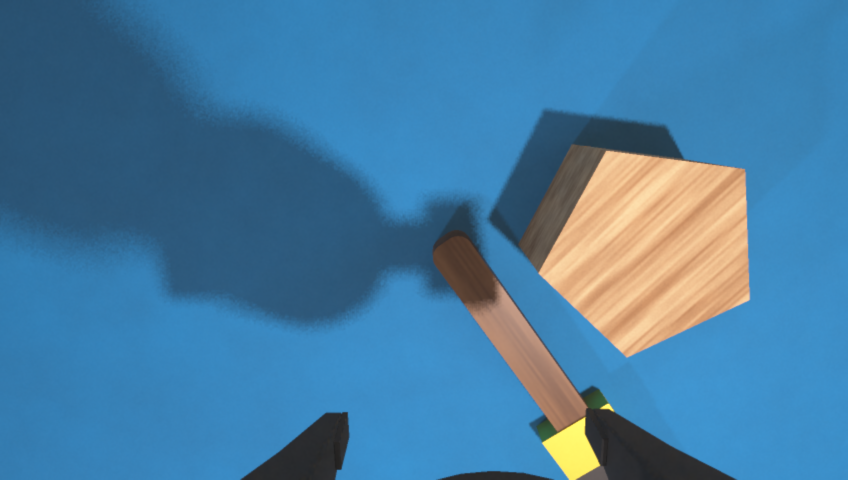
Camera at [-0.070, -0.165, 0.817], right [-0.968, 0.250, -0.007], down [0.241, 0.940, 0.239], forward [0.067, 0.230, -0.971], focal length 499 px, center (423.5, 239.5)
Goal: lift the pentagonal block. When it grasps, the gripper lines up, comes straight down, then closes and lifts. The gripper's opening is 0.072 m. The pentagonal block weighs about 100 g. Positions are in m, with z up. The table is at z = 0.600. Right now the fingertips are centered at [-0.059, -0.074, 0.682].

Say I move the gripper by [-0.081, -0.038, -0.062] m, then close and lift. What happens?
It's held firmly, and lifts cleanly.
